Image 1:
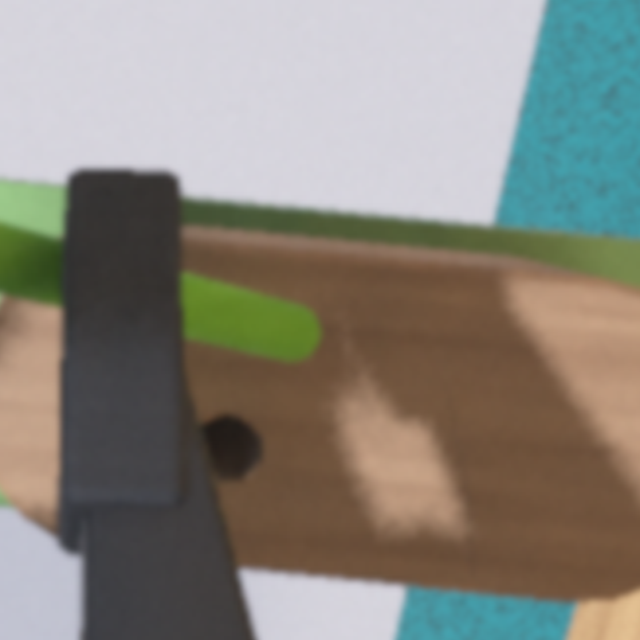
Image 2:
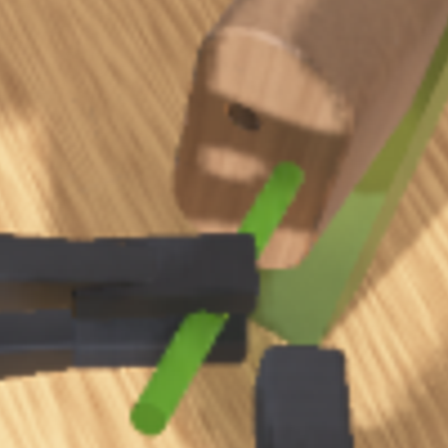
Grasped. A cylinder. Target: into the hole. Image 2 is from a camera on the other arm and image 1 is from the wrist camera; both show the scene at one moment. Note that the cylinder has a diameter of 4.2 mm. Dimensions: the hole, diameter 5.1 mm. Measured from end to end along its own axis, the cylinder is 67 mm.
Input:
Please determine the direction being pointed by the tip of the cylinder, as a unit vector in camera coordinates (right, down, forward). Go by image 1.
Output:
[0.57, 0.13, 0.81]

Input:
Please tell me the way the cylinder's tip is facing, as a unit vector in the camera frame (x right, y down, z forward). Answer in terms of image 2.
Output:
[0.37, -0.51, 0.78]

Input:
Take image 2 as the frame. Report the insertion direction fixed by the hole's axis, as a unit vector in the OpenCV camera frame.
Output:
[0.57, -0.77, 0.30]

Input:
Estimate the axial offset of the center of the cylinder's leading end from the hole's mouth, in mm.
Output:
2.3

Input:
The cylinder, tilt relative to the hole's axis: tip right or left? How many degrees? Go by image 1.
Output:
31° right

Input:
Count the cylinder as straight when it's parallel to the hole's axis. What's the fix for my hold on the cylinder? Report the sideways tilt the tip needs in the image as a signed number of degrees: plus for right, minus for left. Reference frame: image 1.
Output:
-31°

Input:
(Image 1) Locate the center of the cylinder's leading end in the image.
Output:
x=293, y=333

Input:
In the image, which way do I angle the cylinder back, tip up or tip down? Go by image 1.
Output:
Tip up

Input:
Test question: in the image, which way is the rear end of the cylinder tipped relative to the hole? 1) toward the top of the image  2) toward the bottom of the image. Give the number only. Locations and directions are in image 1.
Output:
1

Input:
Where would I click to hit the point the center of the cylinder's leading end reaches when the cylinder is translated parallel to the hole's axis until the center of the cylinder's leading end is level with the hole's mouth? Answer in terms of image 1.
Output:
x=290, y=330

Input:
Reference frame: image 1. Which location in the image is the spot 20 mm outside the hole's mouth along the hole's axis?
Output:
x=247, y=489

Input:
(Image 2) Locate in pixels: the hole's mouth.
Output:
x=243, y=117

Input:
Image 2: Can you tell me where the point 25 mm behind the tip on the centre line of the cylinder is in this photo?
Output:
x=243, y=252

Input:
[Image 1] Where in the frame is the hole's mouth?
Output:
x=226, y=448

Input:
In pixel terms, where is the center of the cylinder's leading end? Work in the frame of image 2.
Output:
x=287, y=176

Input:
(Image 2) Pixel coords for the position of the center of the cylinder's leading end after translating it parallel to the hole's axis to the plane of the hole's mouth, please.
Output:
x=296, y=164

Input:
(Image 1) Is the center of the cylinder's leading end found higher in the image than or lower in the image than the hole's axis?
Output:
higher

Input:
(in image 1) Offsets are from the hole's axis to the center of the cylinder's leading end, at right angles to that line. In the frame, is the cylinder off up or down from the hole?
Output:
up

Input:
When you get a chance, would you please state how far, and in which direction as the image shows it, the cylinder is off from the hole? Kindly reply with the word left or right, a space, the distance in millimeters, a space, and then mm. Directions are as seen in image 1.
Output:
right 4.6 mm

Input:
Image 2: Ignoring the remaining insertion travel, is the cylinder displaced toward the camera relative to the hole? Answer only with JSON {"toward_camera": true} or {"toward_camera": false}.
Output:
{"toward_camera": false}
